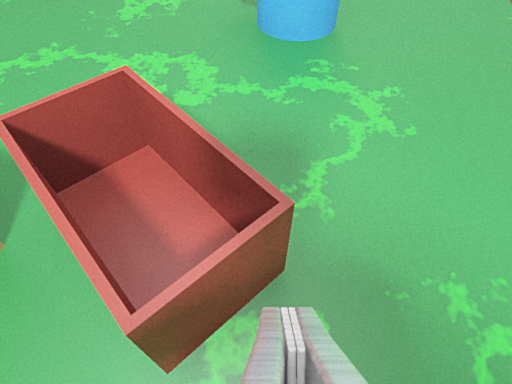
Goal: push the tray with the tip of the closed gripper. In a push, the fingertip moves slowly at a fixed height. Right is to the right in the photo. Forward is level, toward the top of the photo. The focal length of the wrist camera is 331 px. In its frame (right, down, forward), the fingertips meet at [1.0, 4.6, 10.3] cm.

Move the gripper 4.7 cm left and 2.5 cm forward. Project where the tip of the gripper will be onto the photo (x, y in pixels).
[150, 265]

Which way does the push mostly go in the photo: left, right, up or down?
left

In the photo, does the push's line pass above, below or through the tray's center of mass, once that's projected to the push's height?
Below it

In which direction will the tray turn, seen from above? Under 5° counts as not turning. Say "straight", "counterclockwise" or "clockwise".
clockwise

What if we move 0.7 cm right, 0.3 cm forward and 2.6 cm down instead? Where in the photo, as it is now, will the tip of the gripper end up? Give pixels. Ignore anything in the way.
[299, 351]

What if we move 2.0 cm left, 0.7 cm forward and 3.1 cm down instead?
[230, 342]

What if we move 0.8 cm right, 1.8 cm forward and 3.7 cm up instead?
[326, 227]
